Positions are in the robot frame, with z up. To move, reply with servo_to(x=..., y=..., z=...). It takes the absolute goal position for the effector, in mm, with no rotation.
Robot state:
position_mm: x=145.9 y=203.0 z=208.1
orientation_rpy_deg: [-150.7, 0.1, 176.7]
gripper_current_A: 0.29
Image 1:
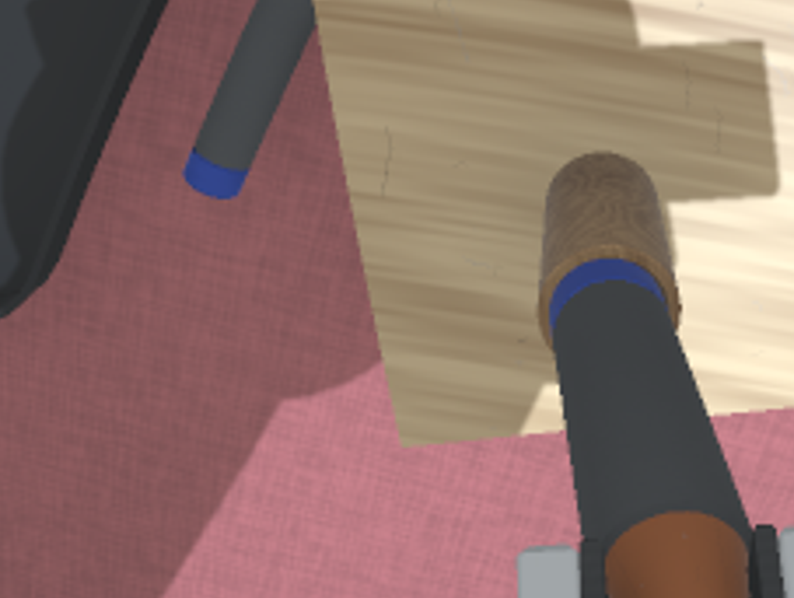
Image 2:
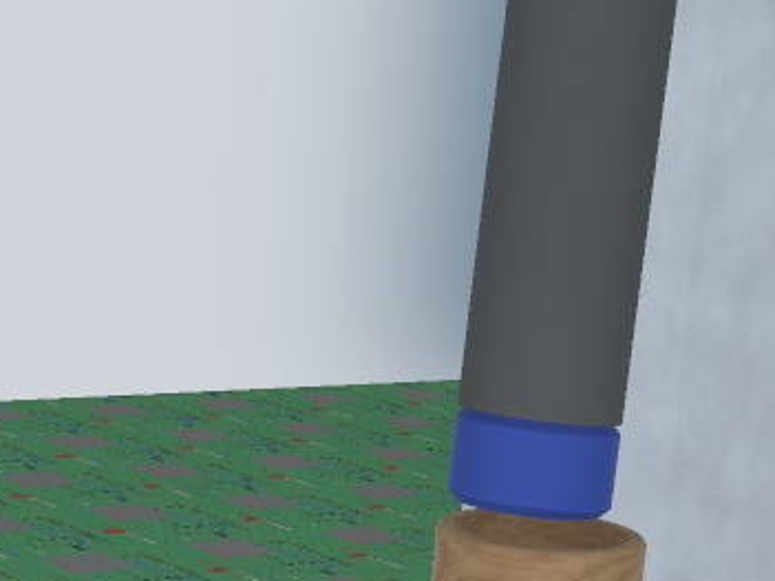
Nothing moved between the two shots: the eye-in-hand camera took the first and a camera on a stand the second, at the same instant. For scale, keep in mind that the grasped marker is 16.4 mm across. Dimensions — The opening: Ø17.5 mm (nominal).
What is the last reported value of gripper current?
0.29 A
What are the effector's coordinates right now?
x=145.9 y=203.0 z=208.1
